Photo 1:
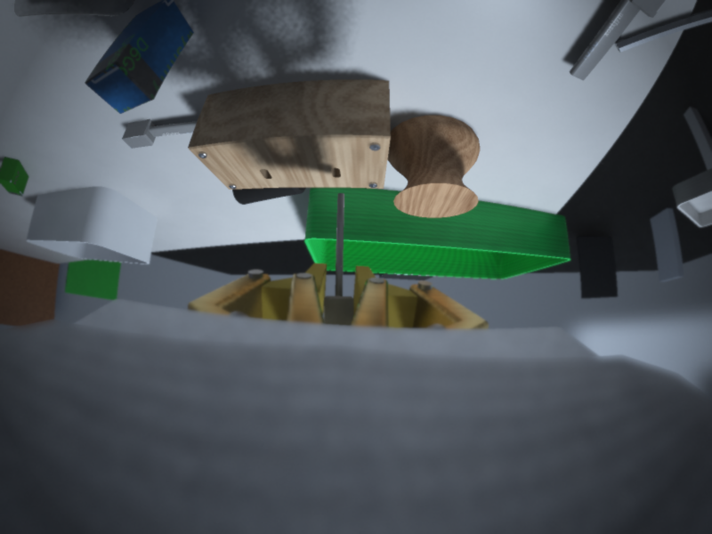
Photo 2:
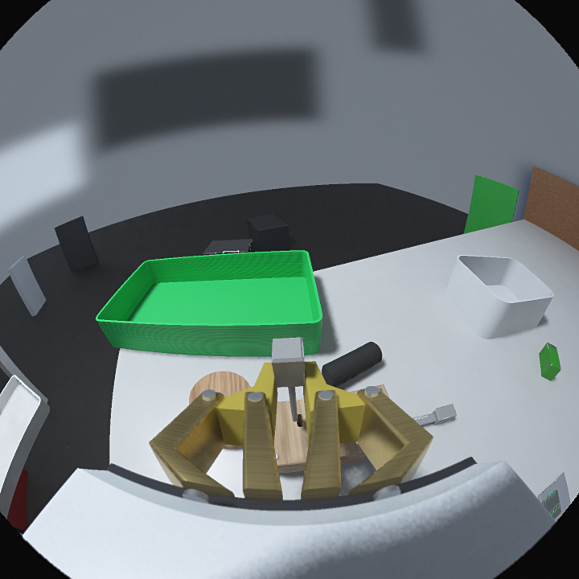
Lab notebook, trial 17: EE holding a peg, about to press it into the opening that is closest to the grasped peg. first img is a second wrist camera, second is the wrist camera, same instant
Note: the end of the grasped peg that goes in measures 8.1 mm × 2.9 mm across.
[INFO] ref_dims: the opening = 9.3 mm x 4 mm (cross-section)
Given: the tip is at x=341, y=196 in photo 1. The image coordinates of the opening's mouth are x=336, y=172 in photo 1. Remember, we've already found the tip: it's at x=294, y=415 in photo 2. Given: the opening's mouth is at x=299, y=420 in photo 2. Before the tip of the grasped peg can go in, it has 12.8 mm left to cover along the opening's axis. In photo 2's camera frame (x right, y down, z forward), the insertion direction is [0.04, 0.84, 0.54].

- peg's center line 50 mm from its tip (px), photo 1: x=338, y=314
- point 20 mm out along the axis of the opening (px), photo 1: x=332, y=213
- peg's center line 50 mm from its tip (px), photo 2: x=289, y=367
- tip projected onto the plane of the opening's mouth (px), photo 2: x=294, y=423
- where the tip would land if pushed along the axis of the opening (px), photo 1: x=342, y=171
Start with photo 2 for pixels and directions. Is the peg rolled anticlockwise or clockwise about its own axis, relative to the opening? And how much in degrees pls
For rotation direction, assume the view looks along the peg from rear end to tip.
clockwise, 6°
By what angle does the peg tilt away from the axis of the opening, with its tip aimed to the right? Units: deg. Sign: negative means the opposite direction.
2
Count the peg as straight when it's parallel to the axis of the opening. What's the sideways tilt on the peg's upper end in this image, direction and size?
Left, 2°
